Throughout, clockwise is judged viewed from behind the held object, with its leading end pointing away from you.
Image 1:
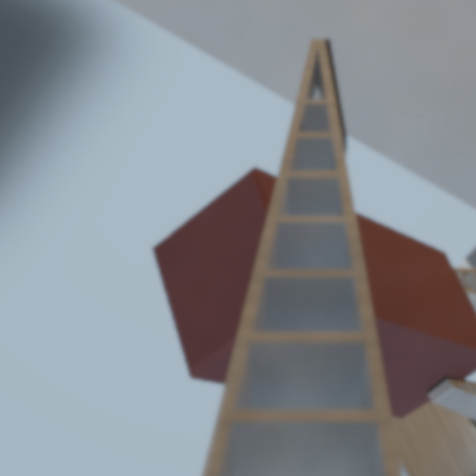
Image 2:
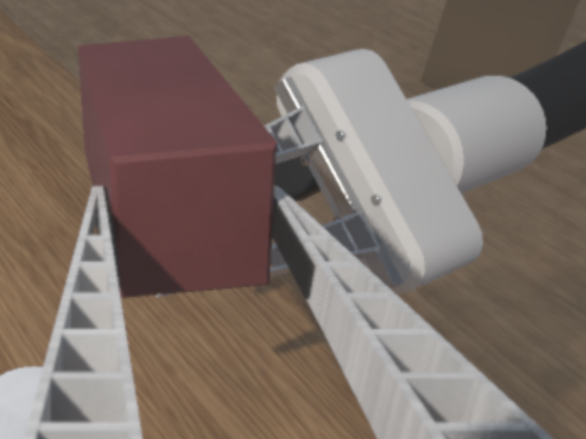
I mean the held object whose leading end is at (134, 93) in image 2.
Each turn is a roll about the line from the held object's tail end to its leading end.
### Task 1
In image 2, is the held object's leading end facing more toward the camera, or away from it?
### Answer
Away
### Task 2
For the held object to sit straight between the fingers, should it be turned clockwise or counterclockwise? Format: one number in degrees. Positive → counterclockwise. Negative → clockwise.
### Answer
-5
